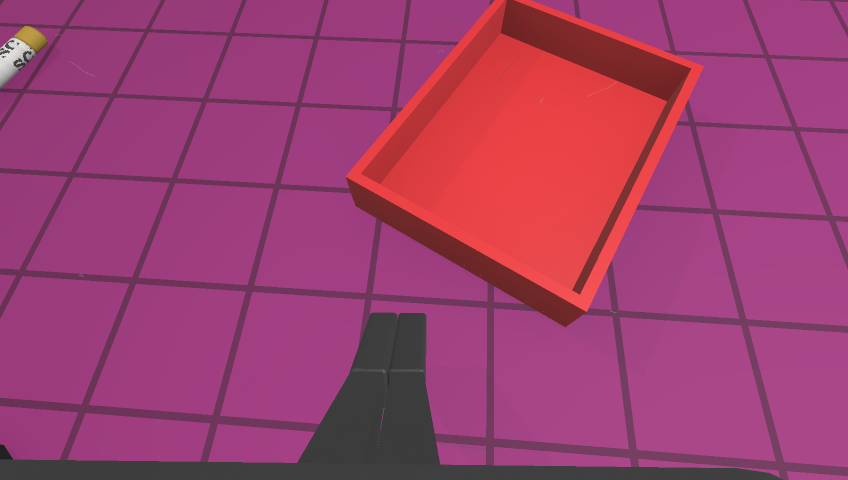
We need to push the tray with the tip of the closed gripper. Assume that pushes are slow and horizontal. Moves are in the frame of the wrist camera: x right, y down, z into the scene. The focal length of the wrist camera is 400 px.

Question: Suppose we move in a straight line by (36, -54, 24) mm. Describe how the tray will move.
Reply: It slides along with almost no turn.
